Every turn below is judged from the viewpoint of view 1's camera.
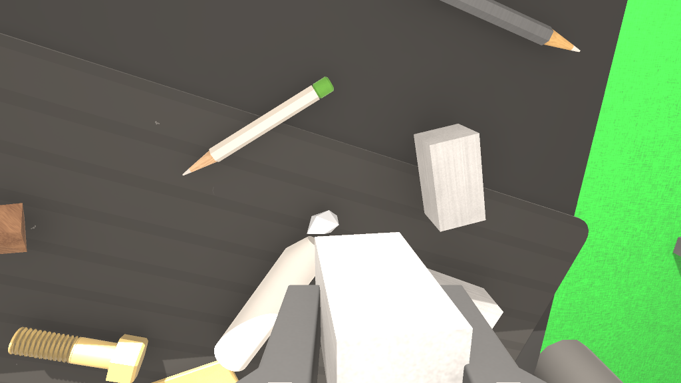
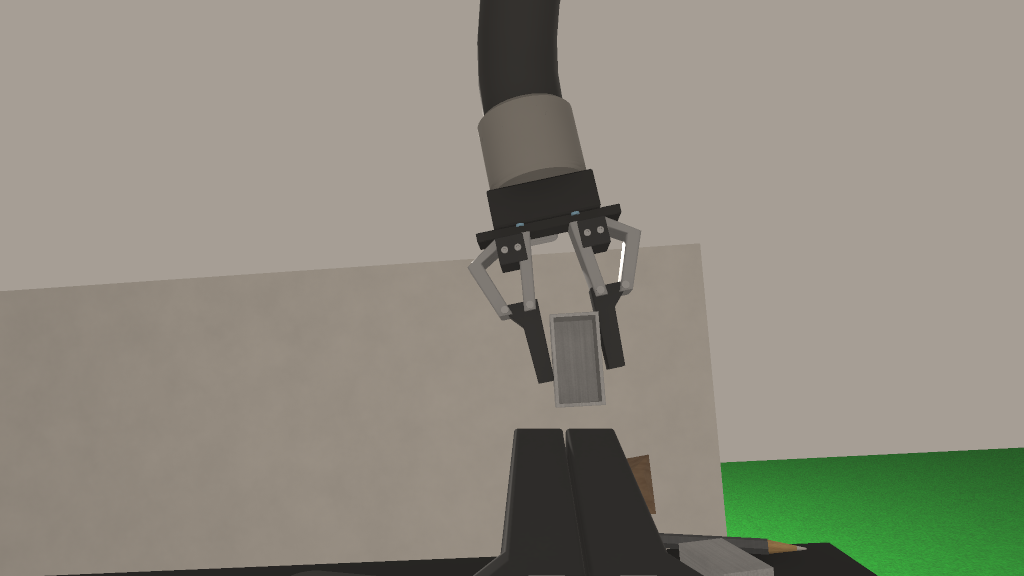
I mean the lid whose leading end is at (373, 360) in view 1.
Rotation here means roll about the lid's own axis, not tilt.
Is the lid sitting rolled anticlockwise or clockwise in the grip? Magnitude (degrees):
8° anticlockwise
